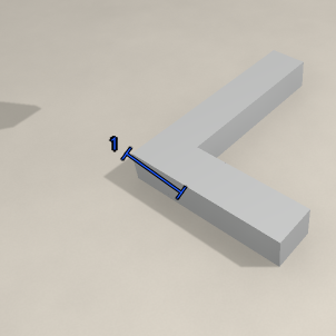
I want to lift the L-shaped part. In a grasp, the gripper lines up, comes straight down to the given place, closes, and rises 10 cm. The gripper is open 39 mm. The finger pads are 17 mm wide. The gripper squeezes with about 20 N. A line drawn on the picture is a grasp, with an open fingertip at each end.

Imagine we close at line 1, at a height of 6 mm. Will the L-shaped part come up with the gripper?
No
